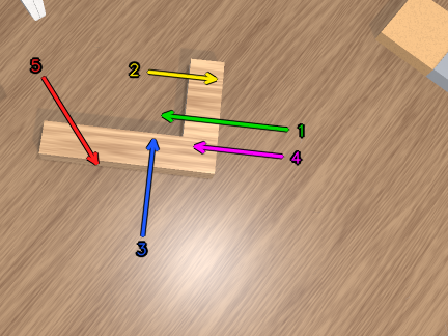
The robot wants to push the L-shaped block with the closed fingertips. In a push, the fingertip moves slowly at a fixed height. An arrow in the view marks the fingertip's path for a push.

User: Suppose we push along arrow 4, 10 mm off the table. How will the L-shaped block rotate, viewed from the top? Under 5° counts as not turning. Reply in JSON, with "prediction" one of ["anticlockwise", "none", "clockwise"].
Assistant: {"prediction": "none"}
